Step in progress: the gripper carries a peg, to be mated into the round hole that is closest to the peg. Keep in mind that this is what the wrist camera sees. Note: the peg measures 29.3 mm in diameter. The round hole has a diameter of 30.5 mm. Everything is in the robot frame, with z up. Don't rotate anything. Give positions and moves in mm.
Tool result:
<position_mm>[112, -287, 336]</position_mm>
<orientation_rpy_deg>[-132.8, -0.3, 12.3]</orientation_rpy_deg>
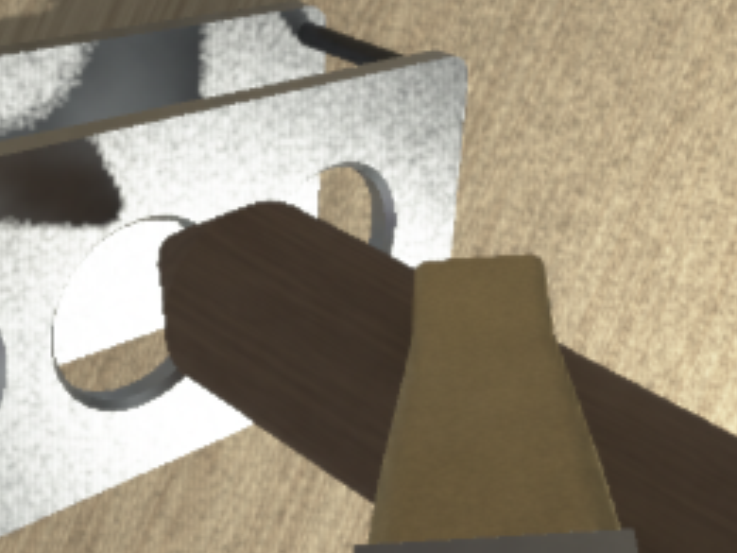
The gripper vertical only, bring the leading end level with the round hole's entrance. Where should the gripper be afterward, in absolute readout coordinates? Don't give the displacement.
[112, -287, 330]
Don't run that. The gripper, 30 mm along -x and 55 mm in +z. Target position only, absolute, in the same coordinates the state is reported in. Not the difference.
[82, -287, 391]
